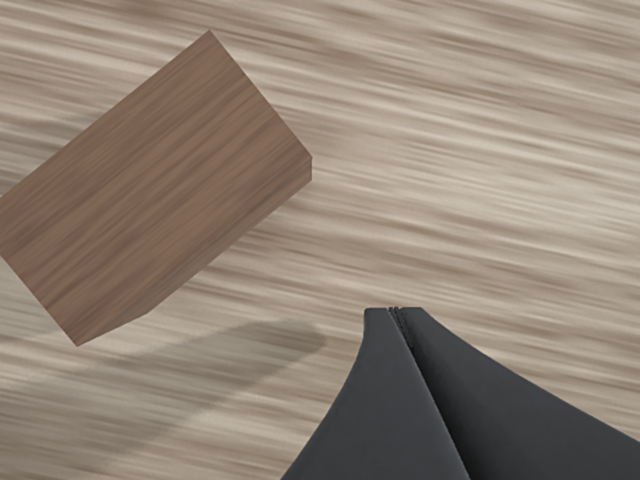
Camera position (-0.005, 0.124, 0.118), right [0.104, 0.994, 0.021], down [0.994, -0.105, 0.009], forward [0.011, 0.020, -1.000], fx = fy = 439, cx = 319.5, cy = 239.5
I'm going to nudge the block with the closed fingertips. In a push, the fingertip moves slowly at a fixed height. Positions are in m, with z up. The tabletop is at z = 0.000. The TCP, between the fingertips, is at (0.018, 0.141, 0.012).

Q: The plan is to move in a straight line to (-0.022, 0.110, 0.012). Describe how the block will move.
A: It slides, and turns counterclockwise by about 25° (seen from above).
